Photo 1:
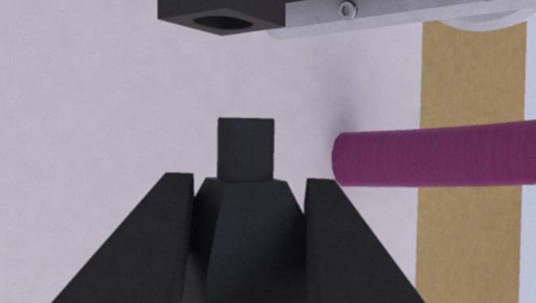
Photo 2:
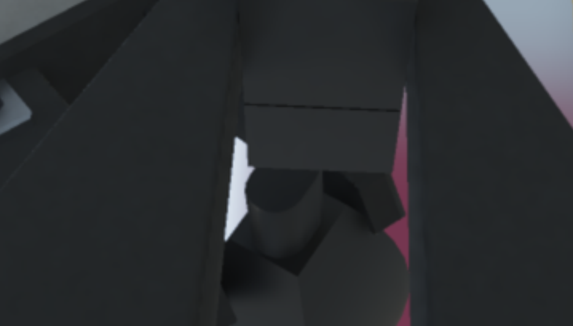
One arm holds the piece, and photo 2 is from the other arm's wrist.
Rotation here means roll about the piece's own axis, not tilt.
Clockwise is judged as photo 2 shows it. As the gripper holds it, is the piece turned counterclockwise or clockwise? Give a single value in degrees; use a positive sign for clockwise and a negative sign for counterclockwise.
-25
